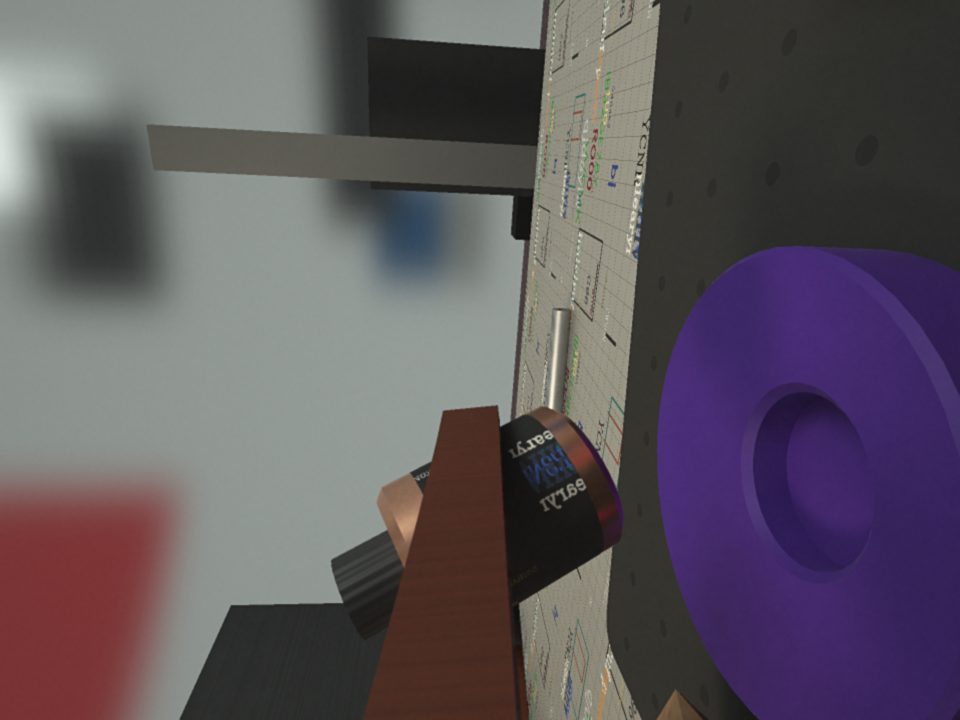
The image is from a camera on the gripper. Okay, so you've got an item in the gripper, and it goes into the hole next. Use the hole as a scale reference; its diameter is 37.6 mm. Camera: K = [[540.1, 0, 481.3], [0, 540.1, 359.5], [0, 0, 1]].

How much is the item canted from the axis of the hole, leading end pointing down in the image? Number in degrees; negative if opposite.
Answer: -27
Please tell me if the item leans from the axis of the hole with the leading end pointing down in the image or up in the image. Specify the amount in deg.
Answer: 27° up
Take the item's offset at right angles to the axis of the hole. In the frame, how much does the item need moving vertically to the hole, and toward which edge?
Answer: 2 mm, toward the bottom edge
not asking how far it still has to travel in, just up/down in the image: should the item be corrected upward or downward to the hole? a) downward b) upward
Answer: a
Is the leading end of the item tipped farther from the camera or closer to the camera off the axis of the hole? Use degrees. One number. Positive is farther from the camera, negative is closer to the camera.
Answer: 5
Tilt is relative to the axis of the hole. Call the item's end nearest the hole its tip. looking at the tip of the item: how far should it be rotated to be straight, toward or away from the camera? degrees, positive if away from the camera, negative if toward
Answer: -5°
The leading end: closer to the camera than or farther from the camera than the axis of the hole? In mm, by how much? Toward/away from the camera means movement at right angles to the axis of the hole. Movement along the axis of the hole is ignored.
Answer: 3 mm farther
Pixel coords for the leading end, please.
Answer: x=581, y=469
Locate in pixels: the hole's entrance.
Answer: x=795, y=479
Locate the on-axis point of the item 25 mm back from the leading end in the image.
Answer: x=478, y=527
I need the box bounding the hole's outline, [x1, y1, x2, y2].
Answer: [745, 392, 864, 572]
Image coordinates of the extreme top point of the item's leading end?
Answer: x=551, y=411
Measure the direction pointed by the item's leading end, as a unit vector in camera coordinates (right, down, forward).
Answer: [0.88, -0.41, 0.25]
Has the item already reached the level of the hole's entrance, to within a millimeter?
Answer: no
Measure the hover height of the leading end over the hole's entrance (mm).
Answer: 46
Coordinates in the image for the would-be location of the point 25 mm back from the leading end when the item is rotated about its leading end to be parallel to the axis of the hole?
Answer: x=464, y=469
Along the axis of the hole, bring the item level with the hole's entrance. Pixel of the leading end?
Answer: x=786, y=470
